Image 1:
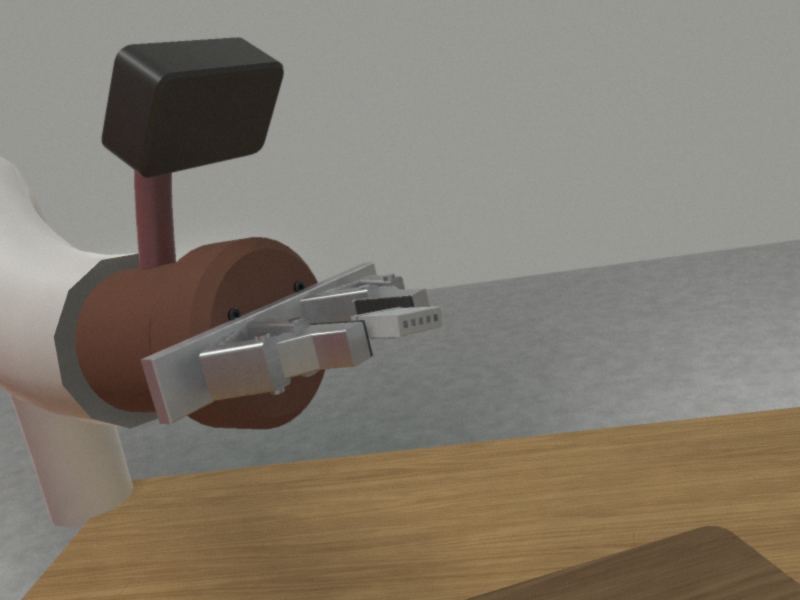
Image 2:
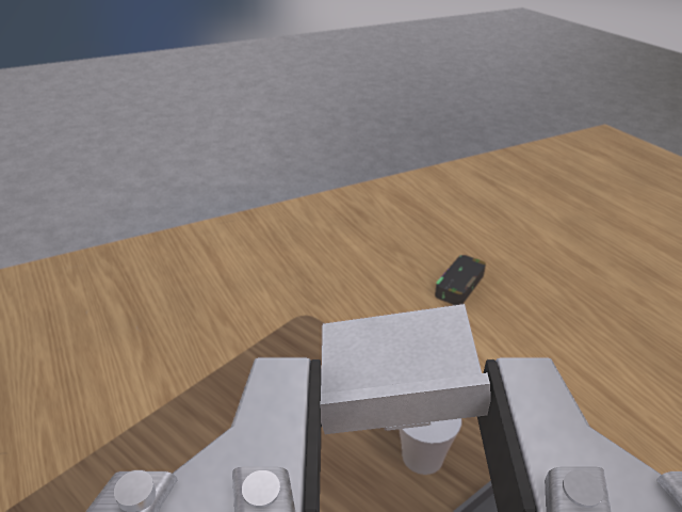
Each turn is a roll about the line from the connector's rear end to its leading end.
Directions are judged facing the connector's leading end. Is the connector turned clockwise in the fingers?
yes
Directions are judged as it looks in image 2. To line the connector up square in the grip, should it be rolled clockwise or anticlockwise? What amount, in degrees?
11° clockwise
